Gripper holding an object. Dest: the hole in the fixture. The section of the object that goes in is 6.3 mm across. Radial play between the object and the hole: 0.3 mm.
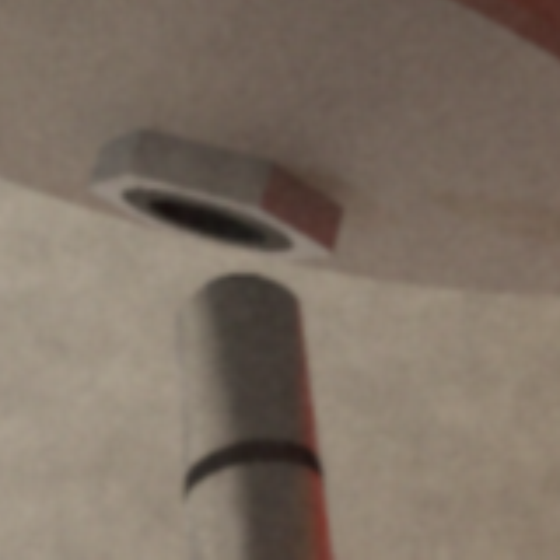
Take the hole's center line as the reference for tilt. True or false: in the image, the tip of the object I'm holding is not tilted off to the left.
False
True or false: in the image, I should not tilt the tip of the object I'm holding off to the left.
True
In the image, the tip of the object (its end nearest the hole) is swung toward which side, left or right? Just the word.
left
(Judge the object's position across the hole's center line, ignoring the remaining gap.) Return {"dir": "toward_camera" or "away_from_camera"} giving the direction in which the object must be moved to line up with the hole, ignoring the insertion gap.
{"dir": "away_from_camera"}
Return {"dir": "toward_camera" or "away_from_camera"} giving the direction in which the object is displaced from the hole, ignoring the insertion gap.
{"dir": "toward_camera"}
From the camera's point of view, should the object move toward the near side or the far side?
Toward the far side.
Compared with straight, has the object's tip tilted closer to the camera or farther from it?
Farther from the camera.
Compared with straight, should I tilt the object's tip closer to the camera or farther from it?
Closer to the camera.
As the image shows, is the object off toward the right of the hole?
Yes
